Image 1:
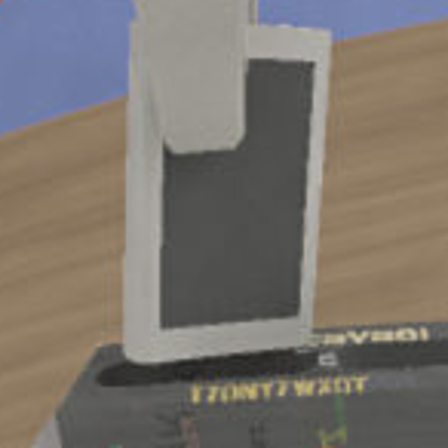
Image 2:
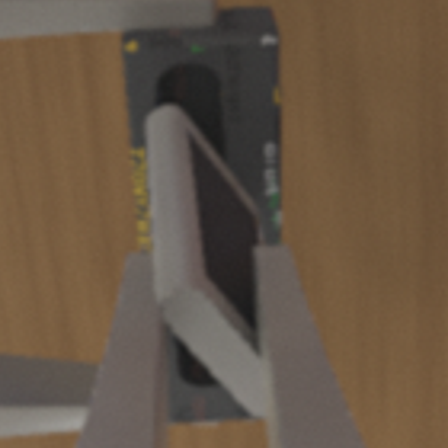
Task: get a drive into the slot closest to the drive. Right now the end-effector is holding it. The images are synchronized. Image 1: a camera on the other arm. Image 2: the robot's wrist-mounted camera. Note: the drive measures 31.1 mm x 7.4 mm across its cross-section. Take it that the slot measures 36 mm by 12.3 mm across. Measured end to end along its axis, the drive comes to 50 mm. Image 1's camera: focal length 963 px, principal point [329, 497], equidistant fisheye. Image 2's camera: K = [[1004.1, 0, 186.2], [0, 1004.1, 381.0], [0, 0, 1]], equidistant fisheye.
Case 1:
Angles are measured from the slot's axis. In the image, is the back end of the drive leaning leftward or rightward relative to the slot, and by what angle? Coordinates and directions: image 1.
Rightward, 8.0°
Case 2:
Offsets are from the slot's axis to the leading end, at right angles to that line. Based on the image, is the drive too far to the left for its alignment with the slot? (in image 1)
No
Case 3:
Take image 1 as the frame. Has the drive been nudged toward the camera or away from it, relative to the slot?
Away from it
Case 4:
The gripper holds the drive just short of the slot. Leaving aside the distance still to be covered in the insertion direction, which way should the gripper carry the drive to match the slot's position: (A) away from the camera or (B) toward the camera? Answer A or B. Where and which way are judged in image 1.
B
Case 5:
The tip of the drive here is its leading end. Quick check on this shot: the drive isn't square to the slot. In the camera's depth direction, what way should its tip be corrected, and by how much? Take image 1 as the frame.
Away from the camera, 1.6°
